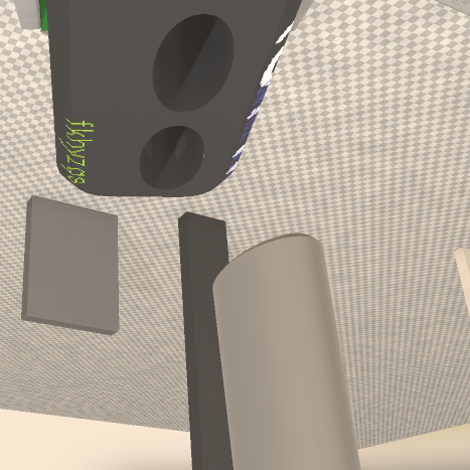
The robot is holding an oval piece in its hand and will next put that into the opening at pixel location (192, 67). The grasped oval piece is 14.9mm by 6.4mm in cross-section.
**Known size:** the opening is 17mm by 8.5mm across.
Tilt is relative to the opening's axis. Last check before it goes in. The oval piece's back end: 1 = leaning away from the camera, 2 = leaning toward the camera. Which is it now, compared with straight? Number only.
1

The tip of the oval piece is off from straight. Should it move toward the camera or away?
away

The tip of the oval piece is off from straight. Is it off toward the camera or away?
toward

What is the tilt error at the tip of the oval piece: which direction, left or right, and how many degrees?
Left, 3°

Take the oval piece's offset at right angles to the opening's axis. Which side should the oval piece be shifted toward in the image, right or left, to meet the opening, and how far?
Left, 5 mm

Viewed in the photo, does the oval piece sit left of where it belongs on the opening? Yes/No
No

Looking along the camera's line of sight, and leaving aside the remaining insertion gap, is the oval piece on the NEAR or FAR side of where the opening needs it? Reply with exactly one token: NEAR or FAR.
NEAR

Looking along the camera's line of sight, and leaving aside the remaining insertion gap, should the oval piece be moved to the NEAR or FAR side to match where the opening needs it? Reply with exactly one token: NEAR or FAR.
FAR

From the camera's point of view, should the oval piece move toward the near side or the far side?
Toward the far side.
